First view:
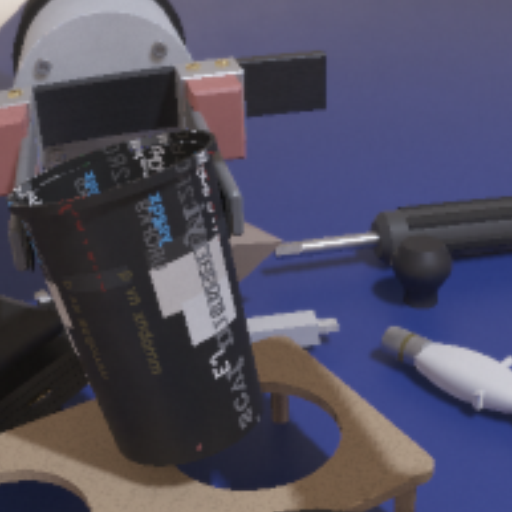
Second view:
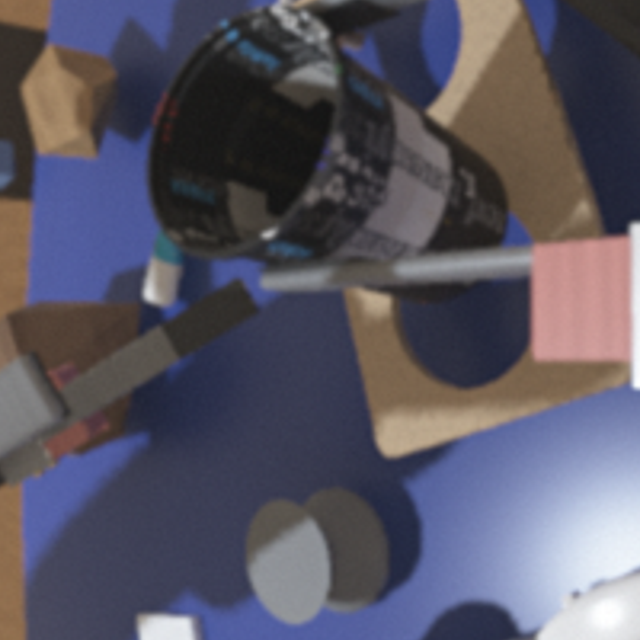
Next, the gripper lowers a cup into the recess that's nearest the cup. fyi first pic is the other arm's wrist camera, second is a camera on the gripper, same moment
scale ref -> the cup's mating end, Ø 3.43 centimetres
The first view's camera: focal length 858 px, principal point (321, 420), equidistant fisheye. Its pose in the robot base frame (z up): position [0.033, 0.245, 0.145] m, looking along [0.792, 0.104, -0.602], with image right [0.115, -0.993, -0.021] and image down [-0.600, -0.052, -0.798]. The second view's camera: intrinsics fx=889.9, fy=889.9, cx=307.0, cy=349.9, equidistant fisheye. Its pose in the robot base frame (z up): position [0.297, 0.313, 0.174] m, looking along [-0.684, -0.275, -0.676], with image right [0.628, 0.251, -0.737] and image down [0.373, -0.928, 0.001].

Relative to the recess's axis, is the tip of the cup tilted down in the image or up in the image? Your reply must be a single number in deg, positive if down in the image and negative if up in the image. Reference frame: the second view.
10

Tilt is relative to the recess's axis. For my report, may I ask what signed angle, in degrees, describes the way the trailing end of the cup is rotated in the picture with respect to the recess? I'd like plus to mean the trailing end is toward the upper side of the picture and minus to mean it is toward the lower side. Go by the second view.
+10°

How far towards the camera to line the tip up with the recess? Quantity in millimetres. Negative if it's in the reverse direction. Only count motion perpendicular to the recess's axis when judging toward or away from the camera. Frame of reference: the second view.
3

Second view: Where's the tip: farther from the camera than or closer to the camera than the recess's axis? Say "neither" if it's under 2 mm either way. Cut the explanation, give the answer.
Farther

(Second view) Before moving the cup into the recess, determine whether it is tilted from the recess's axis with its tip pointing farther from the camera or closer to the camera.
Farther

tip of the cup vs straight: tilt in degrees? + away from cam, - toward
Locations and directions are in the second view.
+6°
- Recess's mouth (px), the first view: (252, 431)
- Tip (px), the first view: (189, 420)
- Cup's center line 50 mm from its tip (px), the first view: (123, 211)
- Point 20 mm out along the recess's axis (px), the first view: (246, 359)
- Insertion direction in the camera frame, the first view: [0.02, 0.80, 0.60]
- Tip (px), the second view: (435, 223)
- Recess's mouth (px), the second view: (461, 293)
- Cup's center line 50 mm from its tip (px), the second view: (275, 146)
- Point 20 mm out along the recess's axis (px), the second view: (399, 288)
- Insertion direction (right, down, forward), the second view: [0.74, 0.00, 0.68]
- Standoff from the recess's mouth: 7 mm
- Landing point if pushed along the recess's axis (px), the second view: (456, 227)
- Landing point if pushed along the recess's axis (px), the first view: (193, 445)

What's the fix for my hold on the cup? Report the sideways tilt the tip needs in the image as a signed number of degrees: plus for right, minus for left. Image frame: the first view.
-9°

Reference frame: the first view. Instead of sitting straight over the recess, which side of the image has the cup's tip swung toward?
Right

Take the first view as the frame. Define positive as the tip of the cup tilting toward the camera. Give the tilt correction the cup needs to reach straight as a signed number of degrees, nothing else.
-6
